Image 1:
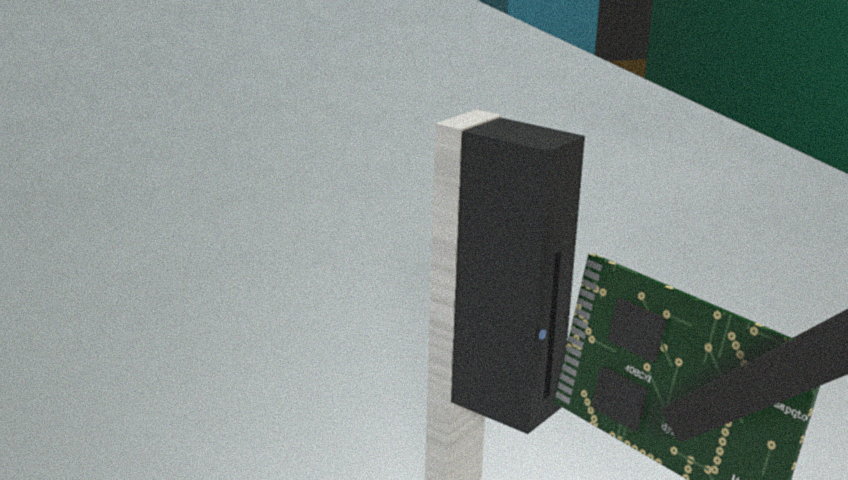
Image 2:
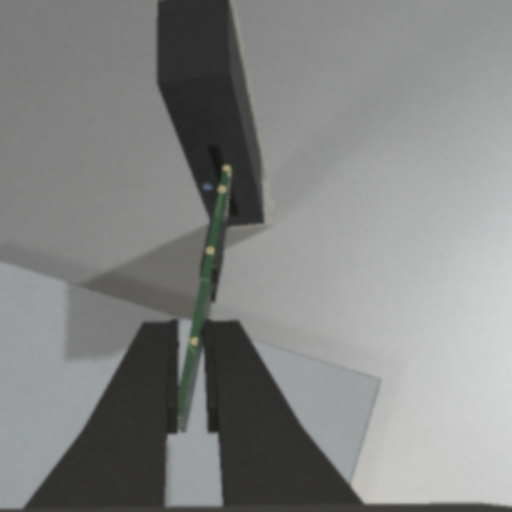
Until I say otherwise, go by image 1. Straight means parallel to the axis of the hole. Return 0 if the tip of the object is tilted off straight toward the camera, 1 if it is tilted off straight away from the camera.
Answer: 1
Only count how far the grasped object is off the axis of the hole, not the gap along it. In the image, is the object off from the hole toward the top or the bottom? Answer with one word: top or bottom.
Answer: top
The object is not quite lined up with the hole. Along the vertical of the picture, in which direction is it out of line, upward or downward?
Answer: Upward
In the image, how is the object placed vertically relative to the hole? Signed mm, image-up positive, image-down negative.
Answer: +1.0 mm
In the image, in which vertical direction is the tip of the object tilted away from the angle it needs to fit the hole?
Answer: Up
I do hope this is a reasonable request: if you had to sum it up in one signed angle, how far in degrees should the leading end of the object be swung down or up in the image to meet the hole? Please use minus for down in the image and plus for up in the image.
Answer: -7°
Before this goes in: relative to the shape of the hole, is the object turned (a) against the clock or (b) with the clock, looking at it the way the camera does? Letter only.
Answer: b
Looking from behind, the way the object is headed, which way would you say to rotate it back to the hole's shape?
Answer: Counterclockwise.
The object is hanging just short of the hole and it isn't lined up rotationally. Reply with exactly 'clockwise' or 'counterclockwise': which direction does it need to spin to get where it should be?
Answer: counterclockwise
